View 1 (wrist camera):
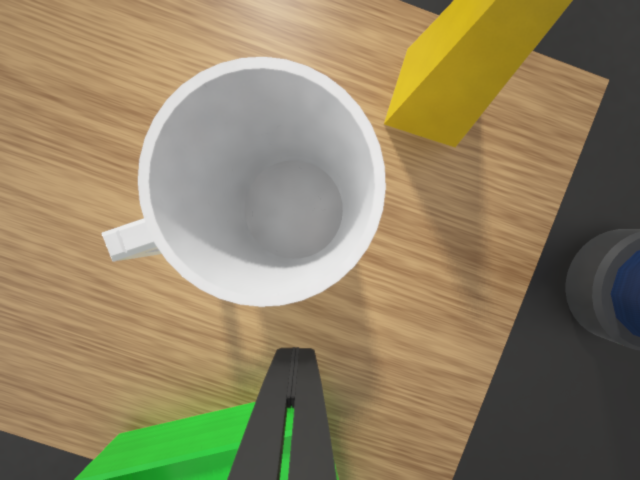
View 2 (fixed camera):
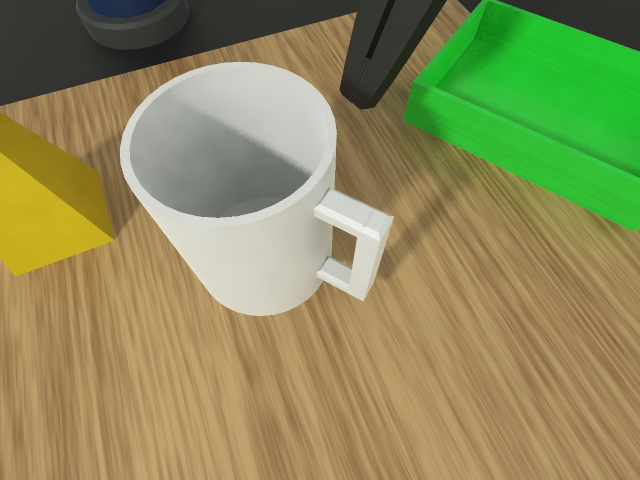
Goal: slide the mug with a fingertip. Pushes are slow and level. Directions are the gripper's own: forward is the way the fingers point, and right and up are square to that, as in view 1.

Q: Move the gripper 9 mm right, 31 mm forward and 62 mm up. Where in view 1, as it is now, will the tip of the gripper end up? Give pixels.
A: (317, 216)

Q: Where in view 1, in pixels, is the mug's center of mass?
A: (276, 207)

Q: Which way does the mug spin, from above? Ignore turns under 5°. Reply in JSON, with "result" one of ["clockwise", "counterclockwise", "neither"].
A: {"result": "counterclockwise"}
